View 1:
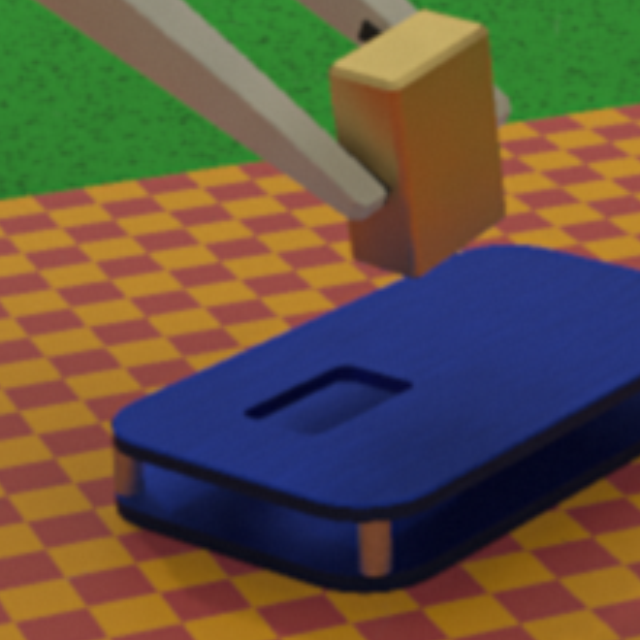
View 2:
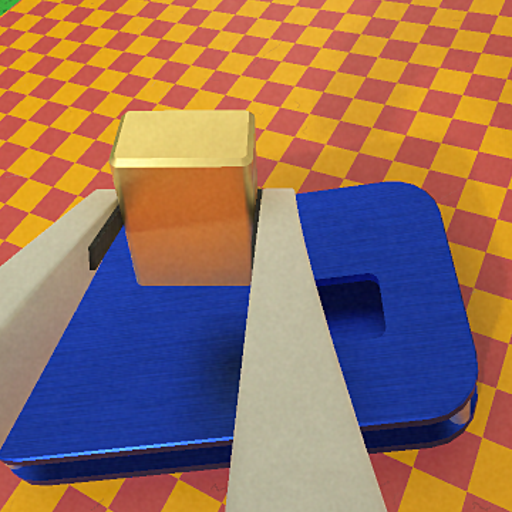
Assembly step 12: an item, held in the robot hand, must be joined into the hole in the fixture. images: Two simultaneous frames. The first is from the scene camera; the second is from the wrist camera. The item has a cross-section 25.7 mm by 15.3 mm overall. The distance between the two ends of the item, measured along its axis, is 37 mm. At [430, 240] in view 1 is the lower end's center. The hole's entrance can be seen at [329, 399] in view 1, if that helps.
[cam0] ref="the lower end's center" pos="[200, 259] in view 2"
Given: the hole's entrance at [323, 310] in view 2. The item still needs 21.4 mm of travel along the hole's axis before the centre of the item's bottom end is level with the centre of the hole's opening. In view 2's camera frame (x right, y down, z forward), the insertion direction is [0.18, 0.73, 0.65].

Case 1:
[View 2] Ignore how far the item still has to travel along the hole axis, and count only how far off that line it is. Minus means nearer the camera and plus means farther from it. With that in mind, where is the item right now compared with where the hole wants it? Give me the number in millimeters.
+9.8 mm

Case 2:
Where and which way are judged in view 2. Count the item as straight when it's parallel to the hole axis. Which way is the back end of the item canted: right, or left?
It's canted right.

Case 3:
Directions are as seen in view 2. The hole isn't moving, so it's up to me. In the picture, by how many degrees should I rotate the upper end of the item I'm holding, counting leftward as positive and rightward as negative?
10°

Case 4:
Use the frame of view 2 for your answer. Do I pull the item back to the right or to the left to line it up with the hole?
right

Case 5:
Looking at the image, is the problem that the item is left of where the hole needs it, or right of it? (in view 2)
It's left of it.
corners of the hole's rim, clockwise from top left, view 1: [235, 414], [343, 362], [420, 384], [314, 437]
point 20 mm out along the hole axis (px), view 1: [325, 285]
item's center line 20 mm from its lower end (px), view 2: [192, 196]
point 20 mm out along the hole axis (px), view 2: [310, 260]
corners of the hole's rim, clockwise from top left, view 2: [266, 285], [377, 271], [387, 337], [266, 351]
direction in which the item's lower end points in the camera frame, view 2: [0.00, 0.78, 0.63]
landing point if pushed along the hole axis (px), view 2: [223, 310]
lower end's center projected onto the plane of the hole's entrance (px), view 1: [433, 358]
